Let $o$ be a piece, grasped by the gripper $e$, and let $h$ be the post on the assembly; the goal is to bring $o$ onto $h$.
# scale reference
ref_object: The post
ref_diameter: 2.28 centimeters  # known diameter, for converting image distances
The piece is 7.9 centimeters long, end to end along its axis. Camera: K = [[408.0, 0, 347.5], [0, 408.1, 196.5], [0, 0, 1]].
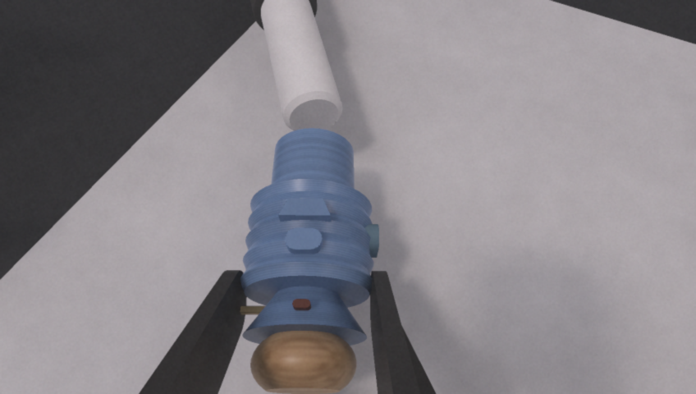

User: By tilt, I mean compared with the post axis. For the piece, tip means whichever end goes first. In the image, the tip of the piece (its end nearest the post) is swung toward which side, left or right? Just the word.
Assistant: right
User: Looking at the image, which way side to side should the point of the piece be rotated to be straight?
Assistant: Left
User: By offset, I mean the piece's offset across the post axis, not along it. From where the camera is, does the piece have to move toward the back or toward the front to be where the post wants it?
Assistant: front
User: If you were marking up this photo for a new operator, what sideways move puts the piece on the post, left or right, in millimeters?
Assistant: Right, 3 mm
